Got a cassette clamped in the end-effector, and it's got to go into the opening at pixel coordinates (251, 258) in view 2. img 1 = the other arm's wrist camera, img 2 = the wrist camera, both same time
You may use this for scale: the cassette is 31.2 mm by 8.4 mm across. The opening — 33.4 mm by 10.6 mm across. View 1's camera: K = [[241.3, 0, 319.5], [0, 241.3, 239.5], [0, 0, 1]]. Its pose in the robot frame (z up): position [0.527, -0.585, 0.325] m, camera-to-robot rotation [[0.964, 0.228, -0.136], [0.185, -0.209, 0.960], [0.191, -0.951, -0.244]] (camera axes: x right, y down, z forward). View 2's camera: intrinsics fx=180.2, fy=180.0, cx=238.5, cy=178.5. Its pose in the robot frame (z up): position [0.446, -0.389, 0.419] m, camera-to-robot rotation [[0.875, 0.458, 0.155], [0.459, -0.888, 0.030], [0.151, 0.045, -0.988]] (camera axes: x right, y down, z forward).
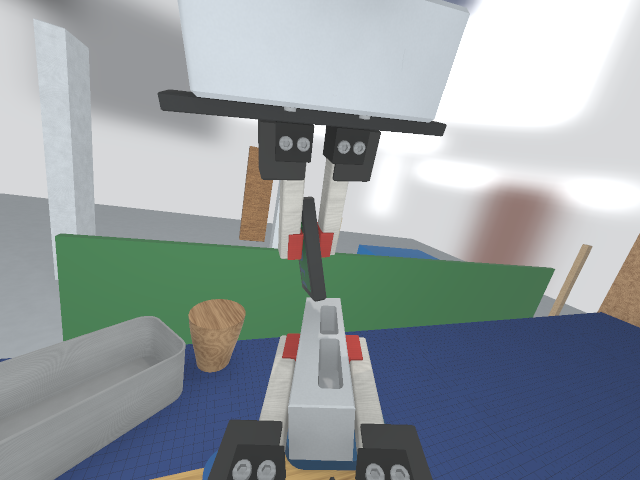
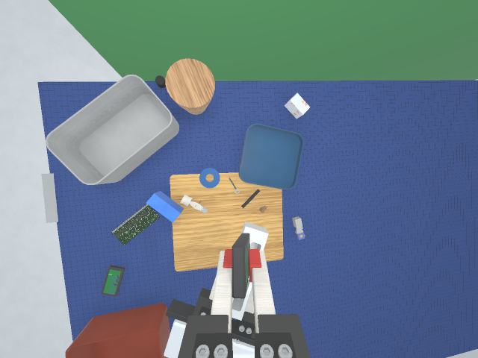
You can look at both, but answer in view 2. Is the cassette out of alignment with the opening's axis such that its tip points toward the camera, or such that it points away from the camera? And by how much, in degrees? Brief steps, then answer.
Tip at [245, 249]
50 mm back along its center line: [240, 265]
If it were straight, that would be at [247, 275]
The difference has a component of 10.2 px toward the camera
At about 1.49 px/mm, that's 10.2 / 1.49 = 6.8 mm
Its rear end leans asin(6.8 / 50) = 8° that way, so its tip points away from the camera
Answer: away, 8 deg

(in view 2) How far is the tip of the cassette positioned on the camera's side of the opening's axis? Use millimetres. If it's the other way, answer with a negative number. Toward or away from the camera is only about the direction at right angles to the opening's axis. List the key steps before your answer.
View 2: tip at [245, 249], opening at [251, 258]
View 1: tip at [313, 293], opening at [328, 318]
Let g be the gap along the axis, d the offset away from view 2's camera, and s the offset to the right in view 2
s ≈ -4.8 mm
In view 2 it looks -8.6 mm out along the axis: 0.37 g + 0.93 d + 0.03 s = -8.6
In view 1 it looks 15.2 mm out along the axis: 0.86 g - 0.46 d + 0.22 s = 15.2
Solving: g = 11.6 mm, d = -13.7 mm
Answer: 13.7

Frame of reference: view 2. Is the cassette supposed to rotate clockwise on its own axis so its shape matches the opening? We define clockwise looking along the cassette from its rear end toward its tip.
yes

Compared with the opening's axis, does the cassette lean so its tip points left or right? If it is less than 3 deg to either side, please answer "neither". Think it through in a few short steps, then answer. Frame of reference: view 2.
Tip at [245, 249]
50 mm back along its center line: [240, 265]
If it were straight, that would be at [247, 275]
The difference has a component of 6.4 px left
At about 1.46 px/mm, that's 6.4 / 1.46 = 4.4 mm
Its rear end leans asin(4.4 / 50) = 5° that way, so its tip points right
Answer: right

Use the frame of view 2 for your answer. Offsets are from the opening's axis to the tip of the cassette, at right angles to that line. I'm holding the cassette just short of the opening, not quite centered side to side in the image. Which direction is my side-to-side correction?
Rightward.

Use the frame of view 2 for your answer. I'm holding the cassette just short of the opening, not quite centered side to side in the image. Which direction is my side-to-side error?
Leftward.

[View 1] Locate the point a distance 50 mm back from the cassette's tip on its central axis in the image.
[303, 218]

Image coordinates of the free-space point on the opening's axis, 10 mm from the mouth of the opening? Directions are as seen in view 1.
[329, 303]

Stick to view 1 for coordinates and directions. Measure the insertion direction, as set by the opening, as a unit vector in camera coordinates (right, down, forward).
[-0.01, 0.98, 0.21]

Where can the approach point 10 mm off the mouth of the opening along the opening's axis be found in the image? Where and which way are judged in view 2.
[252, 263]

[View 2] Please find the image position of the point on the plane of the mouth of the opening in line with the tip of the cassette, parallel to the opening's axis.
[245, 245]

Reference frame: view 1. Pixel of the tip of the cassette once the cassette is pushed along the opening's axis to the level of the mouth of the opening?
[313, 309]
